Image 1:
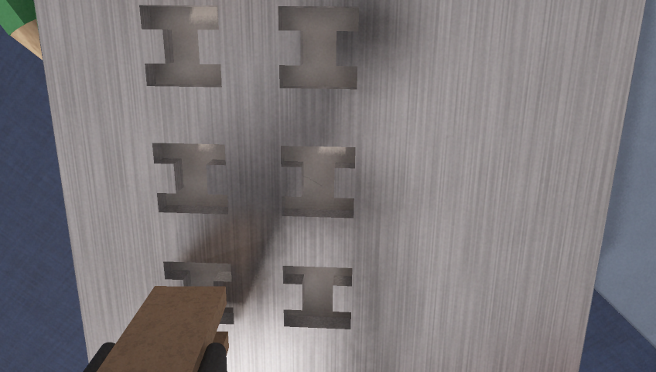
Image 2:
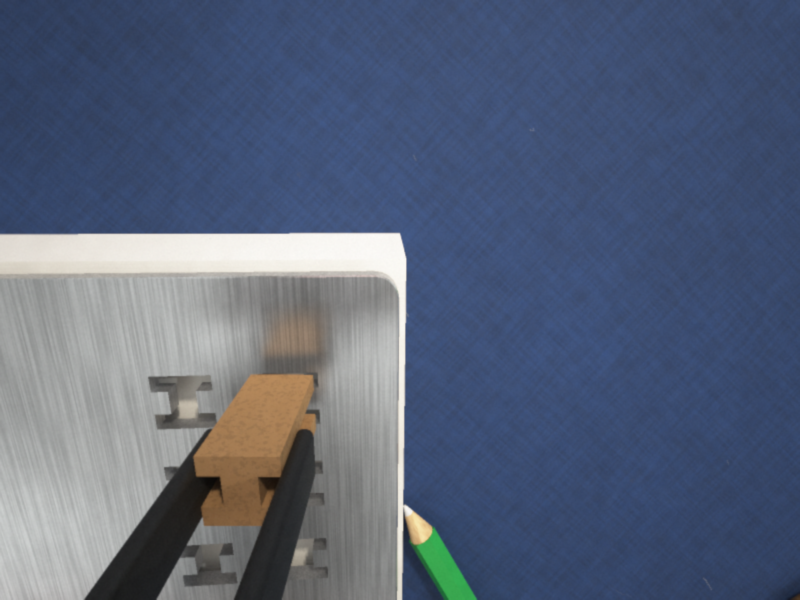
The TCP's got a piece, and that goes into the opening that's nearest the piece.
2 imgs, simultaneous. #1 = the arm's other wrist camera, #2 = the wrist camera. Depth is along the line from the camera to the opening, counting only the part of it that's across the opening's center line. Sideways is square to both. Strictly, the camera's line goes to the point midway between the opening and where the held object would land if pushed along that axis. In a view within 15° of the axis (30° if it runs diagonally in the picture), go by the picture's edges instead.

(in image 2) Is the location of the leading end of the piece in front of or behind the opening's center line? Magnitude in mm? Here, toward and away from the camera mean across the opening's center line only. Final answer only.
2.8 mm in front

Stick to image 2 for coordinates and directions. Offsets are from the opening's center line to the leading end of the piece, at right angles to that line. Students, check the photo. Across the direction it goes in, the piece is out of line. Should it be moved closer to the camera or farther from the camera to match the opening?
Farther

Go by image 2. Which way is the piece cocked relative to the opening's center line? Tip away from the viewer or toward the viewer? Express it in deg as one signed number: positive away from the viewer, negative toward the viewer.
-1

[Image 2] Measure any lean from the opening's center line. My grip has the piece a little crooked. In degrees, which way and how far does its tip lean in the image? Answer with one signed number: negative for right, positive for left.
-4°

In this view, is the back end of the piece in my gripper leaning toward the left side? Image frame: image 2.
Yes

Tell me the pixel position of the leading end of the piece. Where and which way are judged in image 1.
[192, 317]

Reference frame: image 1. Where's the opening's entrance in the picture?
[199, 293]

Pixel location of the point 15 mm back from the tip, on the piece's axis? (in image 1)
[175, 354]

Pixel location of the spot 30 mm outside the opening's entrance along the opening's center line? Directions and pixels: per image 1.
[153, 366]

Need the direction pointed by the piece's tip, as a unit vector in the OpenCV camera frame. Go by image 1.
[-0.01, -0.29, 0.96]

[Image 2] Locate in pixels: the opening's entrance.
[289, 399]

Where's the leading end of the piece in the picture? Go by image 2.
[284, 402]

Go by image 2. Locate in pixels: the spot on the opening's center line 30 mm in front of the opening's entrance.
[267, 465]

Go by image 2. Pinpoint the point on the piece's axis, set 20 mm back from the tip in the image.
[263, 445]

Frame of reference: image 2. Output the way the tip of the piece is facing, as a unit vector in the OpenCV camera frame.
[-0.01, -0.29, 0.96]

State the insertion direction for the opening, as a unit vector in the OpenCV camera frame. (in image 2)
[-0.08, -0.29, 0.96]

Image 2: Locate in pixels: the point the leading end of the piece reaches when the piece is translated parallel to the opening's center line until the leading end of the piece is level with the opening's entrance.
[288, 390]

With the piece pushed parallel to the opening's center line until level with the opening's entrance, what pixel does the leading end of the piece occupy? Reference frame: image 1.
[200, 303]

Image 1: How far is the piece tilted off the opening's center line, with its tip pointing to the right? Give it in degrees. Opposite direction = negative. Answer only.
-3

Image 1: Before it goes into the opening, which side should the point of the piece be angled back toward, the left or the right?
It should be angled back toward the right.
